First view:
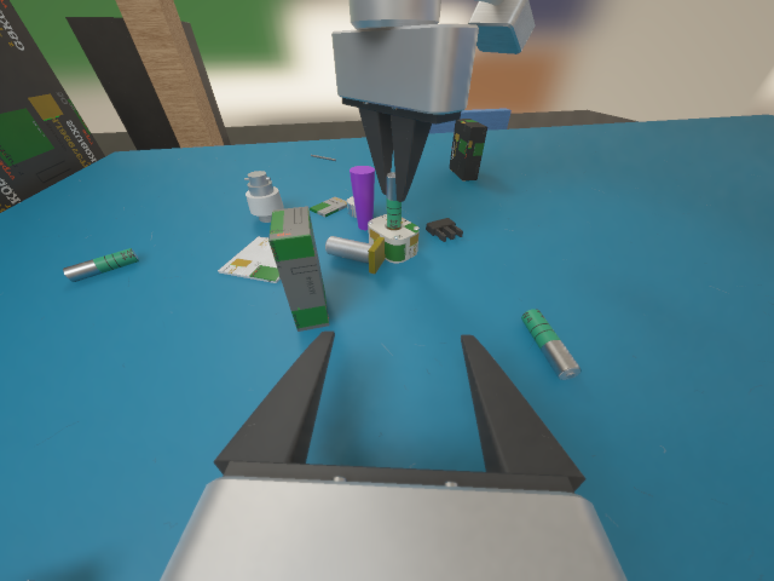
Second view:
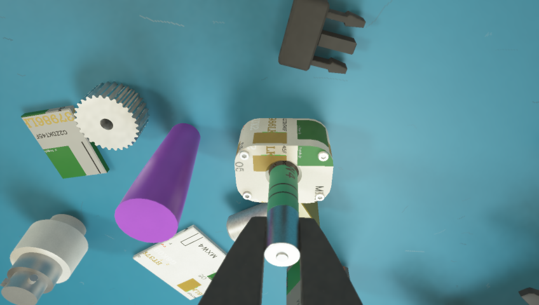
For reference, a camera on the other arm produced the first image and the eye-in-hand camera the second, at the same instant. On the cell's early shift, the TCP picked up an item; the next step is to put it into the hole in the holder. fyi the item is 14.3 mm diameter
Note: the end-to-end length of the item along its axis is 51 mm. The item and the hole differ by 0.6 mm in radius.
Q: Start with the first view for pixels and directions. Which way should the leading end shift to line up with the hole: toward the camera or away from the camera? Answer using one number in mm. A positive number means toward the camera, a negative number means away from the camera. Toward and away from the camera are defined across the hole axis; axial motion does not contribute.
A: 0.0
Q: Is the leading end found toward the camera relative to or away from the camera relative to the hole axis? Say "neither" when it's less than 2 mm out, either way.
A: neither
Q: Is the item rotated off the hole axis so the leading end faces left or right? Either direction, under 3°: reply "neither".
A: neither
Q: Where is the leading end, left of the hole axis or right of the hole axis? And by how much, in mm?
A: 0.0 mm
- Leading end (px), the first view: (393,225)
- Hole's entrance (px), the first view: (393,225)
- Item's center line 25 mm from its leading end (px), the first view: (394,201)
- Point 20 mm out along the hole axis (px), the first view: (394,207)
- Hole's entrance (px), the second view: (283,174)
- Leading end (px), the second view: (283,175)
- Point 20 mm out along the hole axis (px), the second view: (283,201)
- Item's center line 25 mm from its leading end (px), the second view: (282,210)
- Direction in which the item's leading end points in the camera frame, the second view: [0.04, -0.57, 0.82]
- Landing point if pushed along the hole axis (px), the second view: (283,174)
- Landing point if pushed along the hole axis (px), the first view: (393,225)
